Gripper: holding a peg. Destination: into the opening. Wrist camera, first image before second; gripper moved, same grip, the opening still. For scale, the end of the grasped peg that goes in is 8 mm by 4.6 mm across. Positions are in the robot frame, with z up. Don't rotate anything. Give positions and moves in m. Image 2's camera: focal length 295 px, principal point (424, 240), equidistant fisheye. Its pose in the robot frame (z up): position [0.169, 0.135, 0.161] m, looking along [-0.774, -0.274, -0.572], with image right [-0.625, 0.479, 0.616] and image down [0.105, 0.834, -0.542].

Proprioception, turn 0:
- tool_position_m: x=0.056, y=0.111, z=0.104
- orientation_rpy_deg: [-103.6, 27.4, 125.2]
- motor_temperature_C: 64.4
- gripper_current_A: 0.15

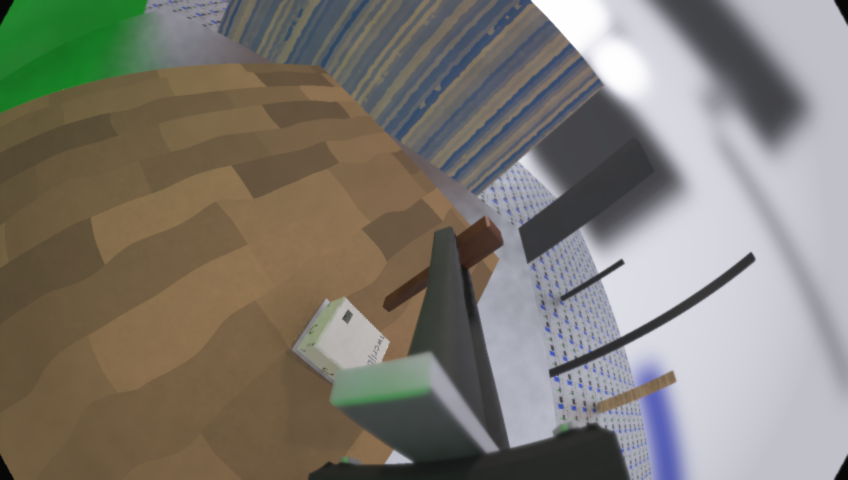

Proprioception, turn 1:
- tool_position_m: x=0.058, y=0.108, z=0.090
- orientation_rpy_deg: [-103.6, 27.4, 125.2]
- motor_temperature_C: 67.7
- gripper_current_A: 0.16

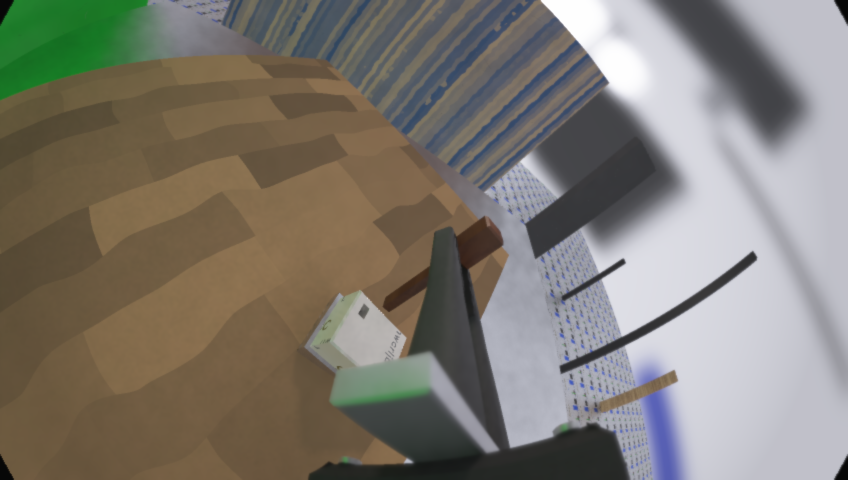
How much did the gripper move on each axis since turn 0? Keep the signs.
x=0.002, y=-0.003, z=-0.014
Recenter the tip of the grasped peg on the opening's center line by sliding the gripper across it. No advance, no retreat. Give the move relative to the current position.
x=-0.001, y=-0.001, z=0.000
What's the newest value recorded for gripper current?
0.16 A
